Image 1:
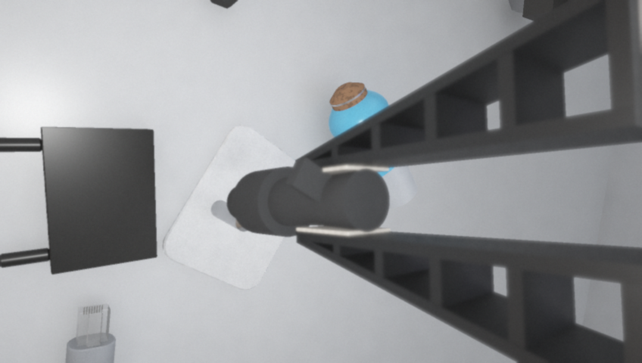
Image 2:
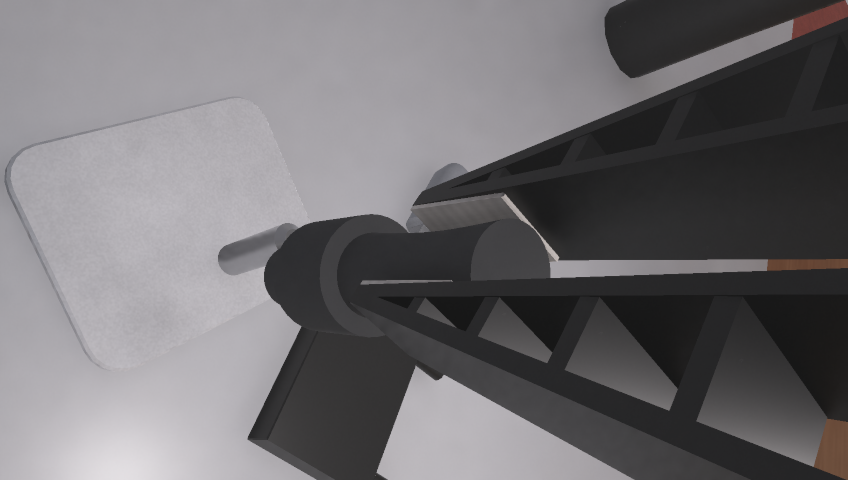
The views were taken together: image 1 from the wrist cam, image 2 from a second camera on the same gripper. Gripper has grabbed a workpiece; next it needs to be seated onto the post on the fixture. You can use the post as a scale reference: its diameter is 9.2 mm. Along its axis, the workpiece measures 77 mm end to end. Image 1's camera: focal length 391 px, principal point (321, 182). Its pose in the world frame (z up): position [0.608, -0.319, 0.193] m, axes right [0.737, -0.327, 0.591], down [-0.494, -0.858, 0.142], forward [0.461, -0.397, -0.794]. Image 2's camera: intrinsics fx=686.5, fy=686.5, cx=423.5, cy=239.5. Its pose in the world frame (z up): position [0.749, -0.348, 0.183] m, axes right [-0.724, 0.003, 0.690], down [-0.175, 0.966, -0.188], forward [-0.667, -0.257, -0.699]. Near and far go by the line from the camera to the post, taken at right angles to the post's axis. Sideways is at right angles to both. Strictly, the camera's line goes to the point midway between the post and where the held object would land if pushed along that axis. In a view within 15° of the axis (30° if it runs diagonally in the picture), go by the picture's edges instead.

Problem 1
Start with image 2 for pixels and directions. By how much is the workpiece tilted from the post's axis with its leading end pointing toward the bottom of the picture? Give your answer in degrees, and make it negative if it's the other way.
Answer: -6
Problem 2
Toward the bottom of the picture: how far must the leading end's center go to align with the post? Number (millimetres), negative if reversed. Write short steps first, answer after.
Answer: Leading end at (292, 276), post at (294, 238)
Gap along the axis ≈ 2.6 mm
Pushed straight on, it lands at (286, 278)
Its miss has a component of 35.3 px toward the bottom of the picture
Scale that way ≈ 3.95 px/mm
Offset = 35.3 / 3.95 = 8.9 mm
Answer: -8.9
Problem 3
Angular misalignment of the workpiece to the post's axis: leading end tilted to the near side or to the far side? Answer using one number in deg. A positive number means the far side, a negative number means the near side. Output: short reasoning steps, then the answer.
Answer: Leading end at (292, 276)
50 mm back along its center line: (411, 274)
If it were straight, that would be at (433, 238)
The difference has a component of 28.8 px to the near side
At about 3.65 px/mm, that's 28.8 / 3.65 = 7.9 mm
Its rear end leans asin(7.9 / 50) = 9° that way, so its leading end points to the far side
Answer: 9
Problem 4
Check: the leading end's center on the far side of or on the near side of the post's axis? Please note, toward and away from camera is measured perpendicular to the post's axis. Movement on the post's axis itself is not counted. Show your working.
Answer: Image 2: leading end at (292, 276), post at (294, 238)
Image 1: leading end at (243, 202), post at (247, 222)
Let g be the gap along the axis, d the offset away from image 2's camera, and s the offset downward in image 2
s ≈ 8.9 mm
In image 2 it looks -3.4 mm out along the axis: 0.58 g + 0.81 d - 0.04 s = -3.4
In image 1 it looks -7.0 mm across the axis (down is positive): 0.99 d - 0.15 s = -7.0
Solving: g = 2.7 mm, d = -5.7 mm
Answer: Near side
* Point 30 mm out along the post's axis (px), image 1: (281, 240)
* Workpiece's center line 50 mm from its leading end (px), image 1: (310, 201)
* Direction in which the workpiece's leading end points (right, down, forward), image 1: [-0.60, 0.05, 0.80]
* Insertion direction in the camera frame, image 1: [-0.59, -0.14, 0.79]
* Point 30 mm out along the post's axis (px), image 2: (368, 213)
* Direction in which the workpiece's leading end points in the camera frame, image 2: [-0.60, 0.05, 0.80]
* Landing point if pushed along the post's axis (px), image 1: (240, 201)
